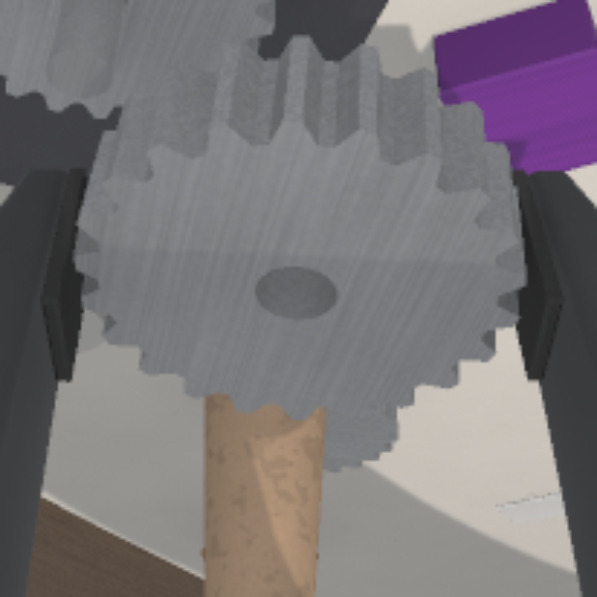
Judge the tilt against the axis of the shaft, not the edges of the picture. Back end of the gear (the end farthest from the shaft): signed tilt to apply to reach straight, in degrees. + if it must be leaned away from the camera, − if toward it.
7°
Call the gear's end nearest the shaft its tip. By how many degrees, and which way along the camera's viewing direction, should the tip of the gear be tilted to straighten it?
7° toward the camera
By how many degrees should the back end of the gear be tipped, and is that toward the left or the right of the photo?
4°, toward the right.
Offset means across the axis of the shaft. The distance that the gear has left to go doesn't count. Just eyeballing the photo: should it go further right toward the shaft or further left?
It should go further left.
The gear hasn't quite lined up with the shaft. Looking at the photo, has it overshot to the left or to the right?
It has overshot to the right.
